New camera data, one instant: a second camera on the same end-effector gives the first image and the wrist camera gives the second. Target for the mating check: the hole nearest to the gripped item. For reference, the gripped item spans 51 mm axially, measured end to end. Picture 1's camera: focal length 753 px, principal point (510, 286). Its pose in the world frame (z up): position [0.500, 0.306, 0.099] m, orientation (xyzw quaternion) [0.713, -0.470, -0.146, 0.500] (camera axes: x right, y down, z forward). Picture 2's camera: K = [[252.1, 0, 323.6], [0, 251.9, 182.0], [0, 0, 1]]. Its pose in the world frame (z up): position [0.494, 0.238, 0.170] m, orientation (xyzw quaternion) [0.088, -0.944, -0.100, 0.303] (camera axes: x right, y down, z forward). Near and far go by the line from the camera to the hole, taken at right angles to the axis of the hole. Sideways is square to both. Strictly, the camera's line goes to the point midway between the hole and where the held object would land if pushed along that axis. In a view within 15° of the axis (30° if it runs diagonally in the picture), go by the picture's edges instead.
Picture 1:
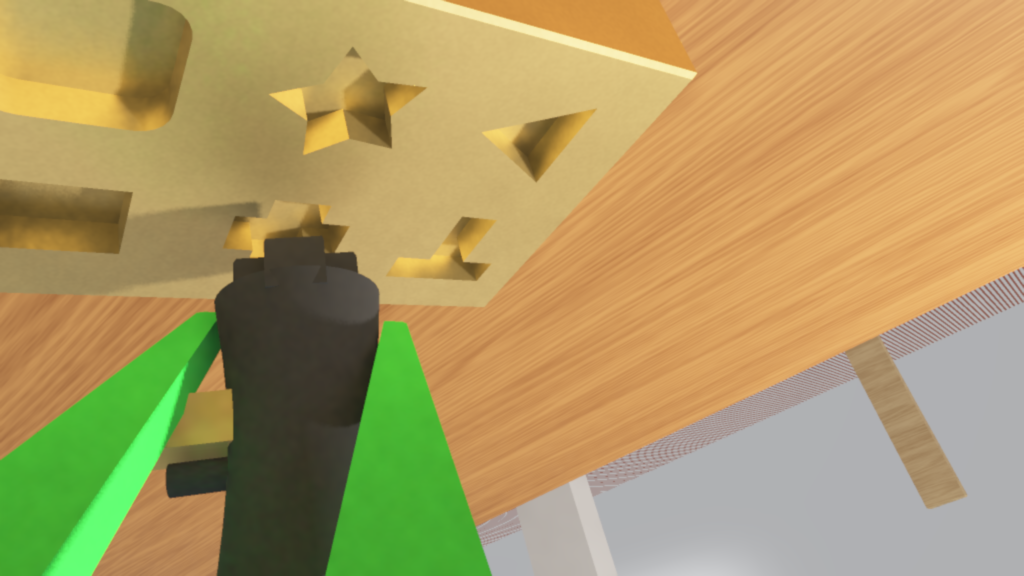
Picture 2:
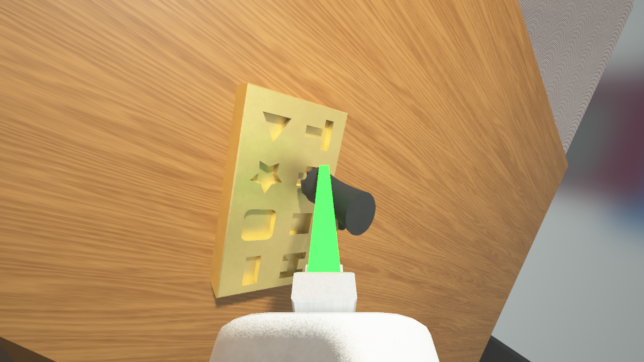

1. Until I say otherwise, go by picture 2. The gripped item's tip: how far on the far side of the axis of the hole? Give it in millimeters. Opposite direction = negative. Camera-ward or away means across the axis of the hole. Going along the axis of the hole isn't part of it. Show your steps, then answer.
Picture 2: leading end at (312, 182), hole at (309, 180)
Picture 1: leading end at (297, 269), hole at (287, 237)
Let g be the gap along the axis, d the offset away from picture 2's camera, and s the offset downward in picture 2
s ≈ 0.6 mm
In picture 2 it looks 2.7 mm out along the axis: 0.56 g + 0.83 d = 2.7
In picture 1 it looks 5.5 mm out along the axis: 0.82 g + 0.45 d - 0.34 s = 5.5
Solving: g = 8.2 mm, d = -2.3 mm
Answer: -2.3
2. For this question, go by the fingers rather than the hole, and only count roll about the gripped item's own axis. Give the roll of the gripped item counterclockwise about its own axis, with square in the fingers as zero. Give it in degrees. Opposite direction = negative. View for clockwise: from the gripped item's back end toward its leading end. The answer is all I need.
-4
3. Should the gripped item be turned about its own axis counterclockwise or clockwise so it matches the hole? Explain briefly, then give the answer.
Across its leading end, its midline runs from (312, 170) to (313, 194)
Matched to the hole, that would run from (316, 169) to (309, 194)
So it's rolled about 20° counterclockwise
Answer: Clockwise
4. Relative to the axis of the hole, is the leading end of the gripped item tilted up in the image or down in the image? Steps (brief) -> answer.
Leading end at (312, 182)
50 mm back along its center line: (360, 213)
If it were straight, that would be at (363, 206)
The difference has a component of 8.1 px down in the image
At about 1.94 px/mm, that's 8.1 / 1.94 = 4.2 mm
Its back end leans asin(4.2 / 50) = 5° that way, so its leading end points up in the image
Answer: Up
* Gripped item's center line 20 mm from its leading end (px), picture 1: (304, 380)
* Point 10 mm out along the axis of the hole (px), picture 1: (295, 287)
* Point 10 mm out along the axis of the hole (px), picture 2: (317, 183)
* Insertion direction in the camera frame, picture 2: [-0.55, -0.24, 0.80]
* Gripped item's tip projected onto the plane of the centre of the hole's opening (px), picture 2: (306, 179)
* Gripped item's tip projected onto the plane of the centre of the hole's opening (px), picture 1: (291, 229)
